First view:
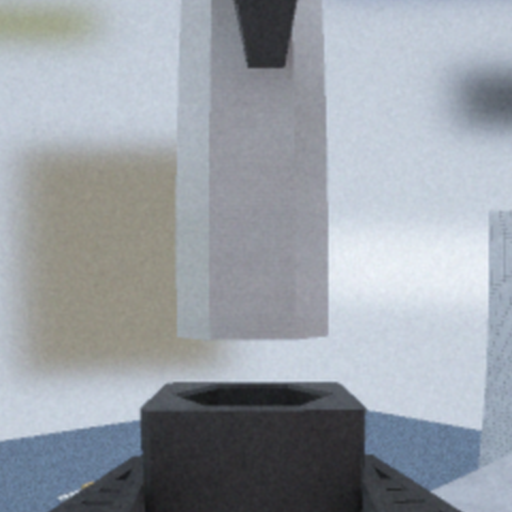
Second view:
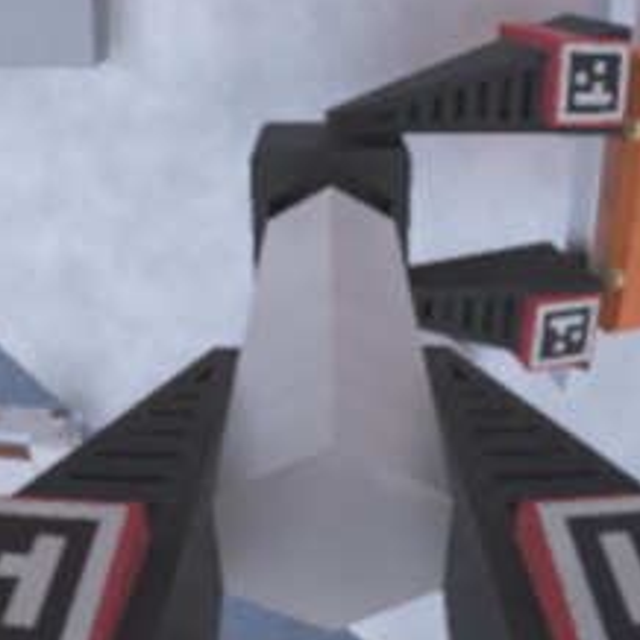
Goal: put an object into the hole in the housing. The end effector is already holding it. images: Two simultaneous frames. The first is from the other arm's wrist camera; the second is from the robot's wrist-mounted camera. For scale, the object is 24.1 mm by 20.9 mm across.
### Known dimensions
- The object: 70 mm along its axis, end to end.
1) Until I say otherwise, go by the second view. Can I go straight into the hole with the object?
Yes. It's lined up and straight, so guide it straight in.
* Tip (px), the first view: (252, 336)
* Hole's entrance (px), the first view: (252, 393)
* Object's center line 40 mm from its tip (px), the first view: (251, 94)
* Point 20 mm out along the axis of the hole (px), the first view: (252, 268)
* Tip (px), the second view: (330, 254)
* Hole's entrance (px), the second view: (330, 235)
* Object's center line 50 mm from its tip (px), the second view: (331, 425)
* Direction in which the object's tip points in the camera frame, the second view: [-0.01, -0.43, 0.90]
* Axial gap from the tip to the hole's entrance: 9 mm
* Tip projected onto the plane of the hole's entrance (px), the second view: (330, 235)
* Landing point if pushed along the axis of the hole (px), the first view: (252, 393)
